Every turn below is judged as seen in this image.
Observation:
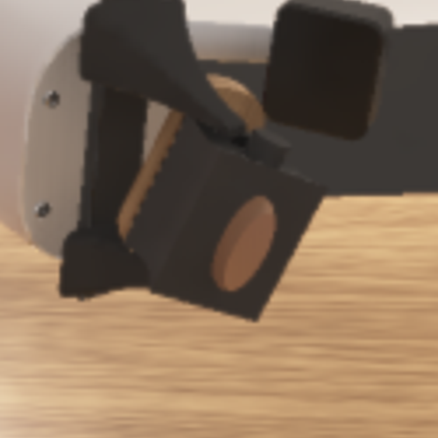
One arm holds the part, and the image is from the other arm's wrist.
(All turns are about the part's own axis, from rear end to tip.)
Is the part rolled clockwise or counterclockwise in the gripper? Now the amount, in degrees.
Clockwise, 20°
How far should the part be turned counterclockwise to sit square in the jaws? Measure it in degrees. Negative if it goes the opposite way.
+20
